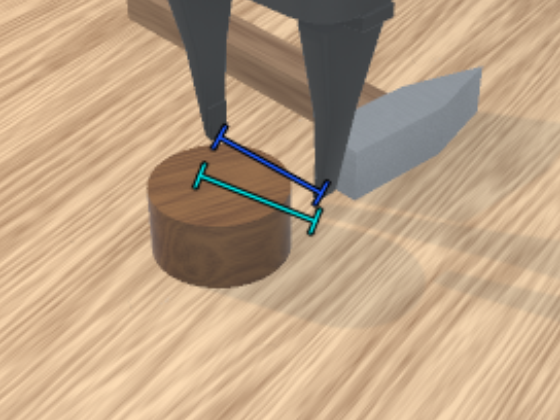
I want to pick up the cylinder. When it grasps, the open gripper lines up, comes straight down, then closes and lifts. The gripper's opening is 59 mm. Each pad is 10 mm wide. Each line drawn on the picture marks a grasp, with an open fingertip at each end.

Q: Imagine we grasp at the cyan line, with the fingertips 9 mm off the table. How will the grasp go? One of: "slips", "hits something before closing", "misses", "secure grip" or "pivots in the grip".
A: slips
